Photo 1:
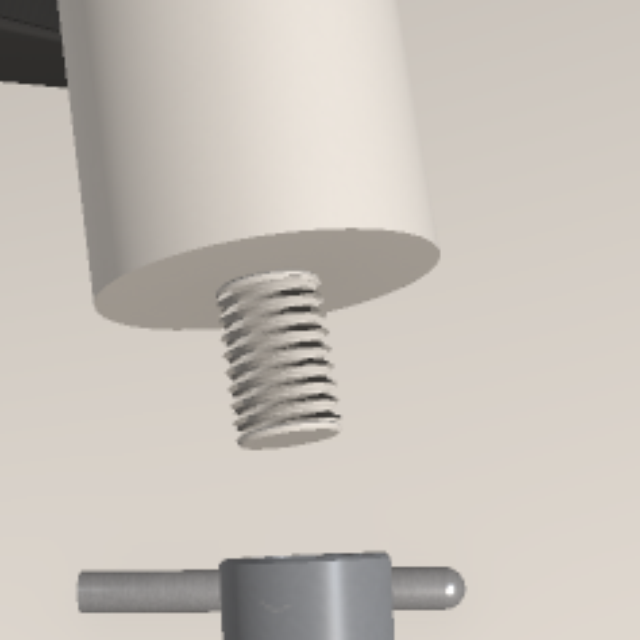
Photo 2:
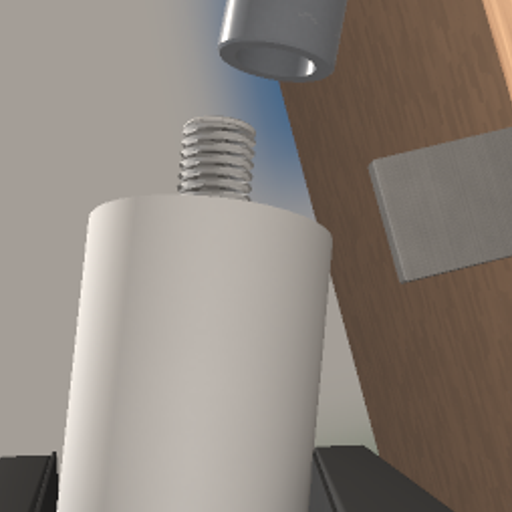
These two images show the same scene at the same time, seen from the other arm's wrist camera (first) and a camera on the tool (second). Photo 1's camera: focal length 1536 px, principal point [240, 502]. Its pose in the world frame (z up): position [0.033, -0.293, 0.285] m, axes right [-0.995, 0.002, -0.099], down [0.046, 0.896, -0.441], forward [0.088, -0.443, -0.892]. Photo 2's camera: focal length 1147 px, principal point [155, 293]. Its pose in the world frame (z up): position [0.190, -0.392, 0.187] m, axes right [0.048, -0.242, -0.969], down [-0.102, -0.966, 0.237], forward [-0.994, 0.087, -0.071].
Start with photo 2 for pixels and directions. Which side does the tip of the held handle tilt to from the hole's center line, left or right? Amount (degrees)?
5 deg left
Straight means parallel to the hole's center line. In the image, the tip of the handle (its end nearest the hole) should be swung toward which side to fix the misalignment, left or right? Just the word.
right
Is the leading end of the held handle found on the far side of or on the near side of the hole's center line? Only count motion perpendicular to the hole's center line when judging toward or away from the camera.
near side
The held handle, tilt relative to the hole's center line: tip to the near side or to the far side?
far side
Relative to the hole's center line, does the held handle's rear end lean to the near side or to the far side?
near side
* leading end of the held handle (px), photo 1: [289, 439]
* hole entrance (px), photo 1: [304, 556]
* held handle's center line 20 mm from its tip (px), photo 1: [258, 225]
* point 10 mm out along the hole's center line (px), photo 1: [299, 449]
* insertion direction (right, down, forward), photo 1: [0.04, 1.00, -0.02]
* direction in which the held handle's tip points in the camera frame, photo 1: [0.14, 0.98, -0.11]
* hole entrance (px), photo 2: [274, 62]
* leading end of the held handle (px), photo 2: [220, 128]
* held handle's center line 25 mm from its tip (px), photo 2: [202, 310]
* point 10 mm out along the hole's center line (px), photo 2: [261, 133]
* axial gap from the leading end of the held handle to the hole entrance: 10.6 mm
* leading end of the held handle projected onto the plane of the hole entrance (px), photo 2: [235, 52]
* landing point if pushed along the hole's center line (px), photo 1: [295, 557]
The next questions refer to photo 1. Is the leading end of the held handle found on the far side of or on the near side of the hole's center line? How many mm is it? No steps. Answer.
5.5 mm to the near side
